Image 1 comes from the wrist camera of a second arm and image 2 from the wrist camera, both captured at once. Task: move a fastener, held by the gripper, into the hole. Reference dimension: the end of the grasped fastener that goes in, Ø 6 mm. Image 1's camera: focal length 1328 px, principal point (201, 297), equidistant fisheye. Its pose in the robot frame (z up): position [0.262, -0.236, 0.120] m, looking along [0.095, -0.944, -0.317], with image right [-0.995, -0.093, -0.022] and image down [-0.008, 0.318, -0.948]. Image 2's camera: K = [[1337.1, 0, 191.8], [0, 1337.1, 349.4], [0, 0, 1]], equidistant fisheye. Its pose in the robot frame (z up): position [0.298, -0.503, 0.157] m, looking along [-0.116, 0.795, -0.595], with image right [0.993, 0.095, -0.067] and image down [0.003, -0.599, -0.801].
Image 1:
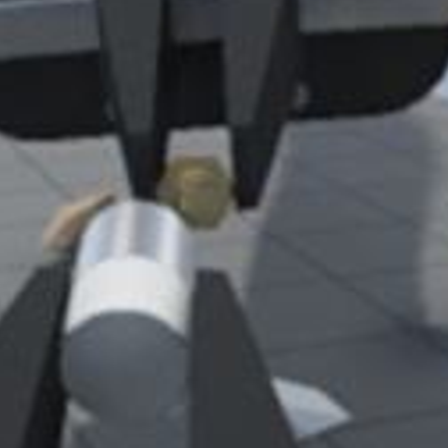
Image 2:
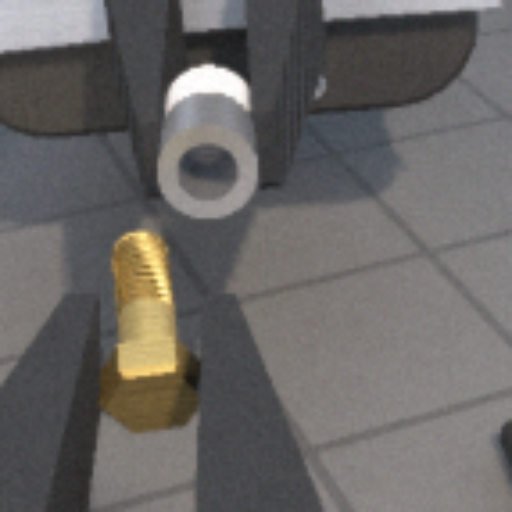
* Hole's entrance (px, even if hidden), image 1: (137, 254)
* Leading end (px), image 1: (206, 201)
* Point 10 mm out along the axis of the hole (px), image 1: (142, 216)
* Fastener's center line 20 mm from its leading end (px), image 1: (194, 191)
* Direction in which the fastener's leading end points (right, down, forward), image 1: [0.07, 0.13, -0.99]
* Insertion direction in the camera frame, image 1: [-0.01, 0.45, -0.89]
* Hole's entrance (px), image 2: (207, 172)
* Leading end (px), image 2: (140, 250)
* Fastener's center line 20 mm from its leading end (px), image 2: (152, 392)
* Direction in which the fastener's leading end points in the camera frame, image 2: [-0.09, -0.73, 0.68]
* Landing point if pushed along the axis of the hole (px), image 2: (148, 188)
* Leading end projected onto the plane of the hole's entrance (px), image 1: (206, 266)

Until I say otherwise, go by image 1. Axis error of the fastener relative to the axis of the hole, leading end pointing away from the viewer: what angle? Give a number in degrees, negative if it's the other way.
-19

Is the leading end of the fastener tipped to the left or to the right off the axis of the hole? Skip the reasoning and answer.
Right

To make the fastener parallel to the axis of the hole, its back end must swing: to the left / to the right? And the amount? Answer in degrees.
Right, 3 degrees

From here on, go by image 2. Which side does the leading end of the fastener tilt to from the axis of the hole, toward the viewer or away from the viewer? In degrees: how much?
Toward, 18 degrees

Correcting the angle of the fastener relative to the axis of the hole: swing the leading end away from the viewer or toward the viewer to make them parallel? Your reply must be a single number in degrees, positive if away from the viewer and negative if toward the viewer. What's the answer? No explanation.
18
